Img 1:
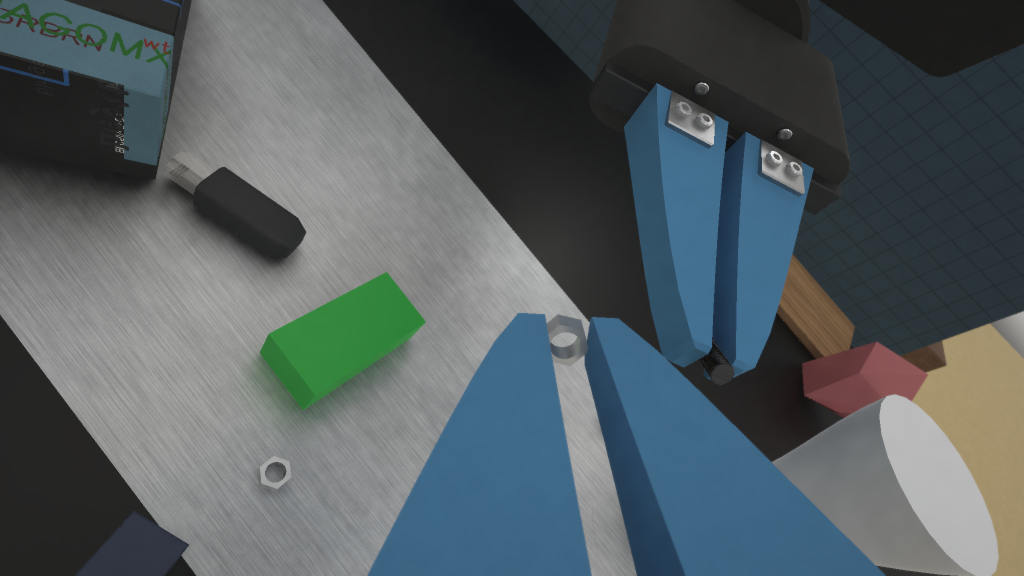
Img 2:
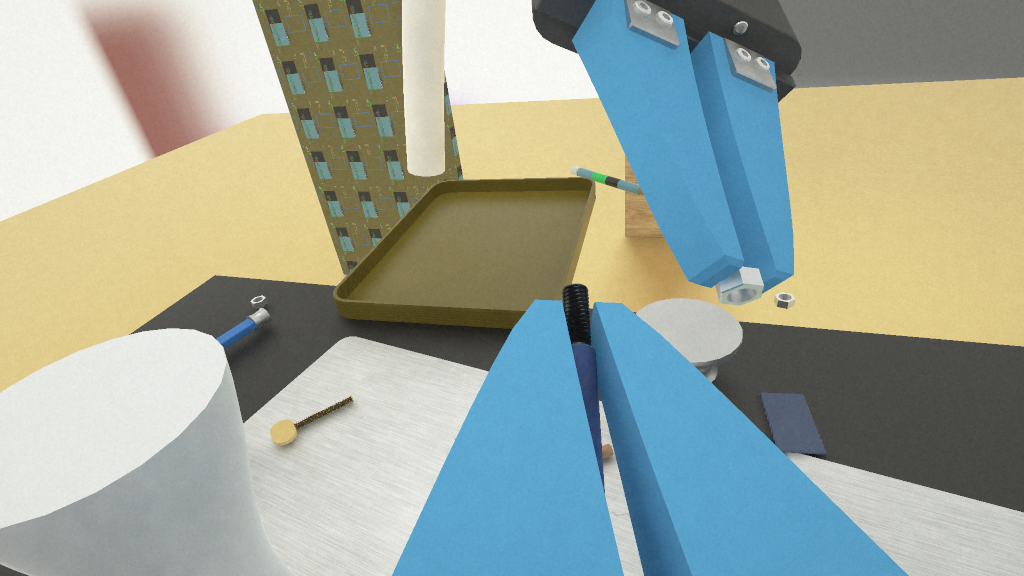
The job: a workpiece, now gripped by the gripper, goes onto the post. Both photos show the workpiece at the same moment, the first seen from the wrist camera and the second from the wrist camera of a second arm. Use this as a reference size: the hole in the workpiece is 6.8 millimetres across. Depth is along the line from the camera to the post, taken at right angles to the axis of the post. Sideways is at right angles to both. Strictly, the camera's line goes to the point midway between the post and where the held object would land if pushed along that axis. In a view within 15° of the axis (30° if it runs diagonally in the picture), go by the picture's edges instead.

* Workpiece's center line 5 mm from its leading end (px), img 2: (736, 278)
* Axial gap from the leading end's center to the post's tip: 3.5 mm

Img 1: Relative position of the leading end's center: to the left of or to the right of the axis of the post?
Left

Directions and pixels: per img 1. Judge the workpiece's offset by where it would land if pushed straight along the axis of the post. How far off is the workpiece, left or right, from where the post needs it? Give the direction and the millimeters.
30.1 mm left
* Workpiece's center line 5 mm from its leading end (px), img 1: (565, 345)
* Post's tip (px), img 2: (575, 289)
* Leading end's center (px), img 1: (562, 334)
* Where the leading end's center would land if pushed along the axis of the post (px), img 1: (561, 327)
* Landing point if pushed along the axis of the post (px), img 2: (744, 308)

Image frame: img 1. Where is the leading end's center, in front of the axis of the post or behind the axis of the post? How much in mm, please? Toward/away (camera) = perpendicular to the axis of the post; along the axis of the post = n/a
In front, 29.0 mm

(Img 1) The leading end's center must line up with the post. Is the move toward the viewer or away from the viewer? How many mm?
Away, 29.0 mm
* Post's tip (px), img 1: (722, 374)
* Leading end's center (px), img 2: (741, 295)

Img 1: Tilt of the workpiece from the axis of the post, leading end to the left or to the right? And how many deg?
0 deg
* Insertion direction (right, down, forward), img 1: [0.02, -0.39, 0.92]
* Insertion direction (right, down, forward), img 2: [-0.03, 0.87, -0.50]
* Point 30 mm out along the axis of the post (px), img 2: (570, 187)
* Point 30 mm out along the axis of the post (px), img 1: (780, 459)
